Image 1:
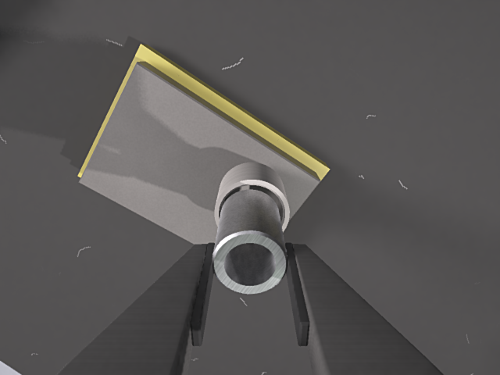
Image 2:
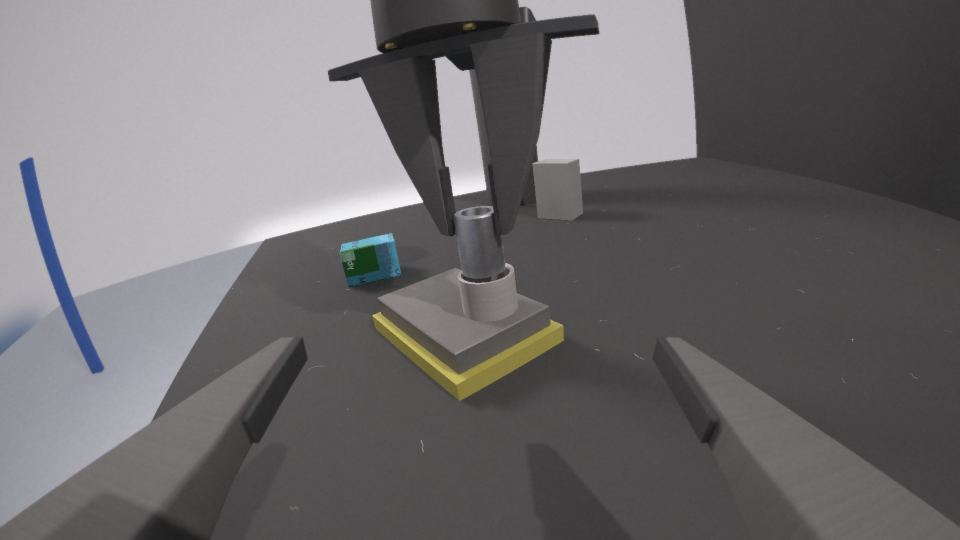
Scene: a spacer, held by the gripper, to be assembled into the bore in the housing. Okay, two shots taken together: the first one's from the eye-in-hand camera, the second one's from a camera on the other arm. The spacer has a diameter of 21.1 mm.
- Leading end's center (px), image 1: (249,216)
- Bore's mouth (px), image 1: (252,214)
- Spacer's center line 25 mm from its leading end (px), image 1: (250,257)
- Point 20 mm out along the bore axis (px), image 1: (252,244)
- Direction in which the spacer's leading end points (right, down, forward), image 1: [0.00, -0.38, 0.92]
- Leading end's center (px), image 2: (483,269)
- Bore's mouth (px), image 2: (485,272)
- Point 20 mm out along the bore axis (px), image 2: (480,232)
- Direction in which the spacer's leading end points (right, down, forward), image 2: [0.13, 0.92, 0.37]
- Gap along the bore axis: 1.4 mm
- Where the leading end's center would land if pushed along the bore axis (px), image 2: (484,272)
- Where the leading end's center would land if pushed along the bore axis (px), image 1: (249,214)
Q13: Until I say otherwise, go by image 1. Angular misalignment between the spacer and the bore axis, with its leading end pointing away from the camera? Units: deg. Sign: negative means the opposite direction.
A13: 0
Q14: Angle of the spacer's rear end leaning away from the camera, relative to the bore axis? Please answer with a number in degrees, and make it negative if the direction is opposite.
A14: 0
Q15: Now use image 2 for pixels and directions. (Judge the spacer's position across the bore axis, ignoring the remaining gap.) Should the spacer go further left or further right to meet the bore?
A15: right
